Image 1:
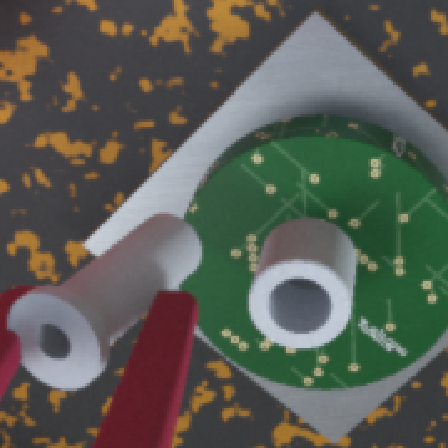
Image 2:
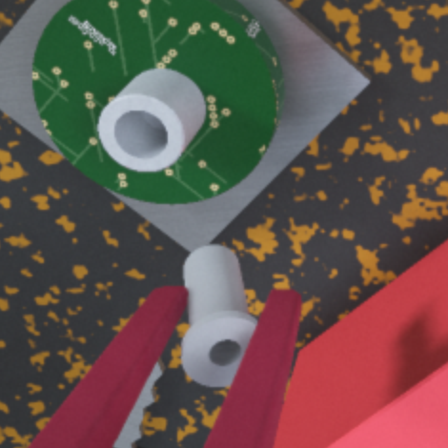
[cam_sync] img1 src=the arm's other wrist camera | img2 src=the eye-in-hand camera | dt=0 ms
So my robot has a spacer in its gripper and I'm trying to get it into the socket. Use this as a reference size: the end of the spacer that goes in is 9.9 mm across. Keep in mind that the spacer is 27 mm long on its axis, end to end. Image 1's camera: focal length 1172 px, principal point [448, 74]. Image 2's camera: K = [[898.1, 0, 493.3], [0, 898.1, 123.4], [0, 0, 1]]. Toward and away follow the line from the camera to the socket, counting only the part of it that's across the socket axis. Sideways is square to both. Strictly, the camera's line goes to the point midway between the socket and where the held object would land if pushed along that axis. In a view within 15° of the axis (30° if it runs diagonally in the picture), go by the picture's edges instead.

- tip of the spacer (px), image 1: [170, 244]
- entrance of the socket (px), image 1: [299, 305]
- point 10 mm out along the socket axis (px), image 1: [292, 340]
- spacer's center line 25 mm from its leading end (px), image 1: [62, 334]
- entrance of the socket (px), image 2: [141, 134]
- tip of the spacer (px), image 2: [211, 268]
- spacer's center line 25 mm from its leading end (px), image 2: [224, 346]
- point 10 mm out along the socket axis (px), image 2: [122, 156]
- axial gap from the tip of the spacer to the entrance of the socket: 0.016 m
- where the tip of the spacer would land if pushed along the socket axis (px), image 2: [233, 224]
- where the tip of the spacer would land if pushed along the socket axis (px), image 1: [192, 194]

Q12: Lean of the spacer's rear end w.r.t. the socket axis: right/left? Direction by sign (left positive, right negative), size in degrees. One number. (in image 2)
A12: -16

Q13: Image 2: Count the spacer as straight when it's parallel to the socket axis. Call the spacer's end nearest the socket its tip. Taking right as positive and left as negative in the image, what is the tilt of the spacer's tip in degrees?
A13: -16°

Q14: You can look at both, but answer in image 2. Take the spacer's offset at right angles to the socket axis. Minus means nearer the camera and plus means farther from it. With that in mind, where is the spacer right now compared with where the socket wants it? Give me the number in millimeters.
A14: +7 mm

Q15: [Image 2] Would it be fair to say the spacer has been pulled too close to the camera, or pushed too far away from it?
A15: pushed

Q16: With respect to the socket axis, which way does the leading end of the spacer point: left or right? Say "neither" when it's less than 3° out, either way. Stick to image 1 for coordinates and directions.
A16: right

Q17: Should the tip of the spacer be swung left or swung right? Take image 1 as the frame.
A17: It should be swung left.

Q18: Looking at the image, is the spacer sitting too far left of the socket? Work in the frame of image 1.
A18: Yes

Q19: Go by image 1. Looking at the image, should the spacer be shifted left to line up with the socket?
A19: No
